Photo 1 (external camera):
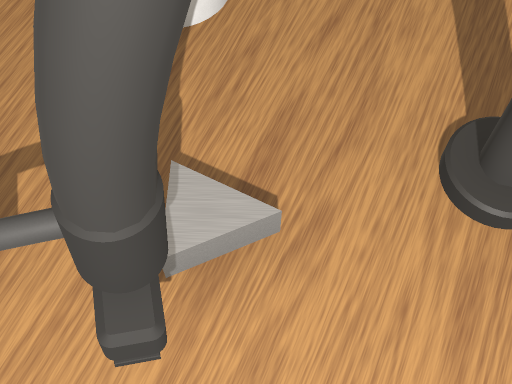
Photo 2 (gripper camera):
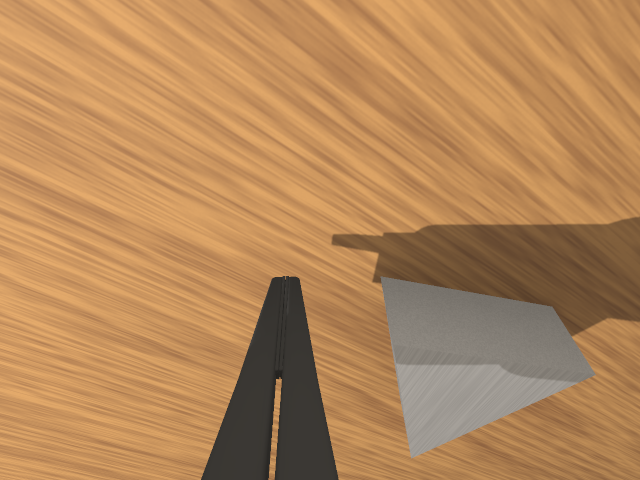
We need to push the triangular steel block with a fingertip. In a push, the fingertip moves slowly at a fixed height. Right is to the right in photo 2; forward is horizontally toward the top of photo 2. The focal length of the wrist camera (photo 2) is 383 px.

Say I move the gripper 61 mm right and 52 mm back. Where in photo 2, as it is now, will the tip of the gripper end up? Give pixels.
[446, 372]

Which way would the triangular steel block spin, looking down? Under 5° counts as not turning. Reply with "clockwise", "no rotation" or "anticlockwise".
clockwise

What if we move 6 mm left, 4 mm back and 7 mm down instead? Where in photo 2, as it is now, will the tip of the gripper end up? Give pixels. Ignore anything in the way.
[271, 274]

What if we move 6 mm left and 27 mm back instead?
[274, 335]
